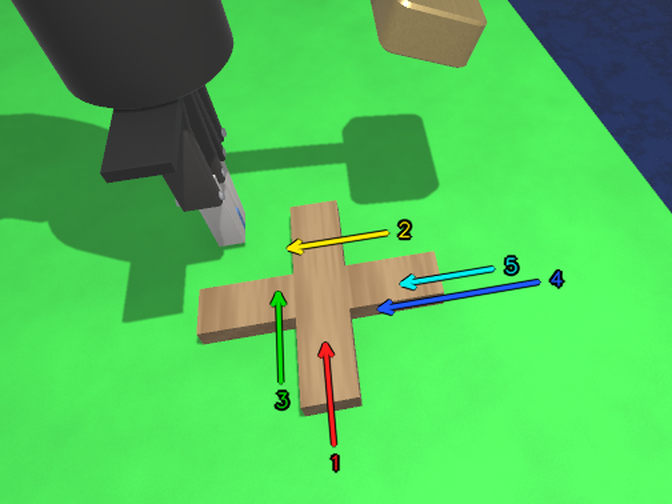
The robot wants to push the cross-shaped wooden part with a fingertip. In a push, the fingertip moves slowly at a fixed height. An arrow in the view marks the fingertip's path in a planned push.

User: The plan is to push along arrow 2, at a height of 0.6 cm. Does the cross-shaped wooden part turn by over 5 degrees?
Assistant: Yes
